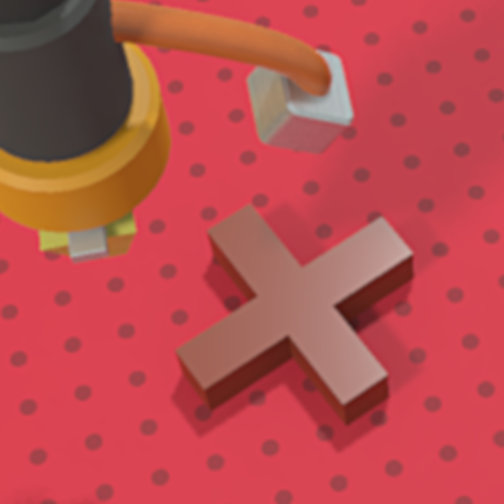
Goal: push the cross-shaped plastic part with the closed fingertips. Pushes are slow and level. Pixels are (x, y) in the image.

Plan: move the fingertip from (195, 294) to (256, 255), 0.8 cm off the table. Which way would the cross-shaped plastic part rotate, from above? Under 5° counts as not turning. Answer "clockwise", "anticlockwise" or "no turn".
clockwise
